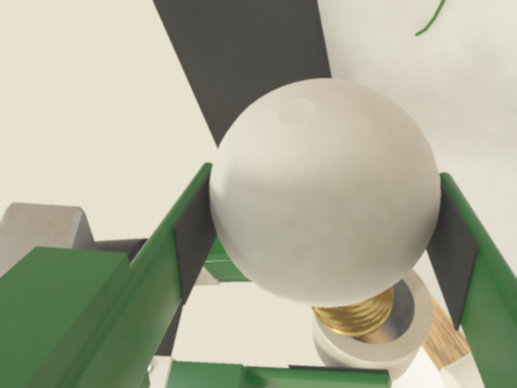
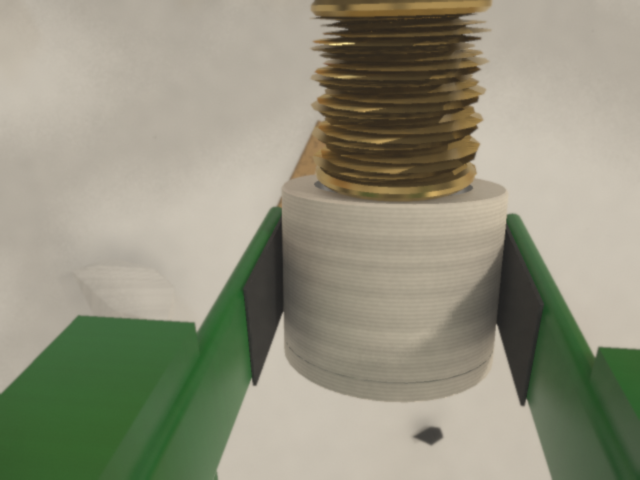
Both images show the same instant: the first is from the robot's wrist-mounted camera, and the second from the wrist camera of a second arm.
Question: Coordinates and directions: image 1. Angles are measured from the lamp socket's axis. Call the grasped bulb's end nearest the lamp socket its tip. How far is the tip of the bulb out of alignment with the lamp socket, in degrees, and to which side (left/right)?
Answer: 9.9 degrees, right
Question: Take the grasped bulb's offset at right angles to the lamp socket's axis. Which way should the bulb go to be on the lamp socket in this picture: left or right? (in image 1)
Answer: right
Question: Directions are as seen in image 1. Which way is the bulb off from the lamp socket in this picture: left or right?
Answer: left
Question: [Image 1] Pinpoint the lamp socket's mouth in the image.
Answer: [370, 301]
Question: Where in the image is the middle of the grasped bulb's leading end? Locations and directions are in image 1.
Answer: [352, 298]
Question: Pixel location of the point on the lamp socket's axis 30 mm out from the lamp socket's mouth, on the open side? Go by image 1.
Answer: [380, 256]
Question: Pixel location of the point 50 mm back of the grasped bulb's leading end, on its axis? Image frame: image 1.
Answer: [325, 208]
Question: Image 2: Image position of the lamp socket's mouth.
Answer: [392, 184]
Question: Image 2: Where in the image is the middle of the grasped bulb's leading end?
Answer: [393, 176]
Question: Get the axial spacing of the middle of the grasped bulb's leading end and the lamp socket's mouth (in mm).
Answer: 2.2 mm
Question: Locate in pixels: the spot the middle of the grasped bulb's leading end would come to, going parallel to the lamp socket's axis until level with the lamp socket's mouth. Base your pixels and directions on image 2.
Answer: [393, 189]
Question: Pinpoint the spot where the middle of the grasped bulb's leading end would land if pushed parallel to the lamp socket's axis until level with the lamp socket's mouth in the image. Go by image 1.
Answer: [351, 301]
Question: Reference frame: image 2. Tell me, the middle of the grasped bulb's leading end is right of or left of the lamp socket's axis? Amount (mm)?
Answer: Right, 0.2 mm
